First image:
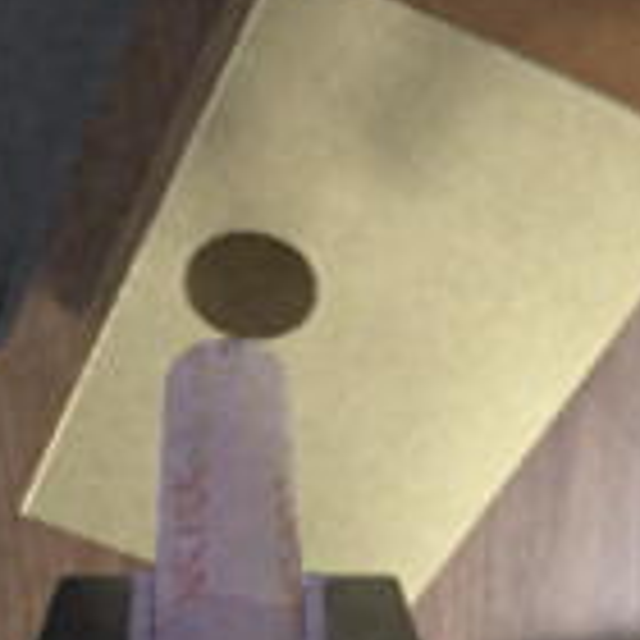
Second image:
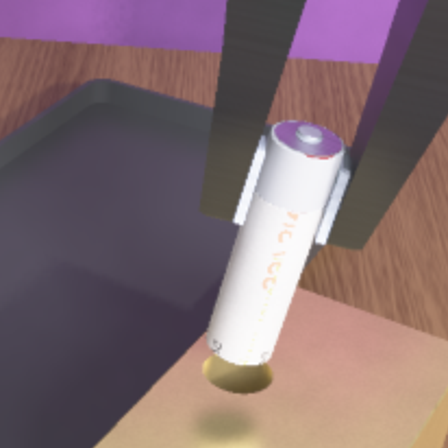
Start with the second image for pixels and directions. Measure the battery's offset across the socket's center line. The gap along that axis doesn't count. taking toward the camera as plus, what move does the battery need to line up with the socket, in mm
-5.6 mm
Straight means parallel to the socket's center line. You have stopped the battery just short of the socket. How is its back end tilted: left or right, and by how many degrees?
Right, 7°
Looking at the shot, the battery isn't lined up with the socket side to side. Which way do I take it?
Right
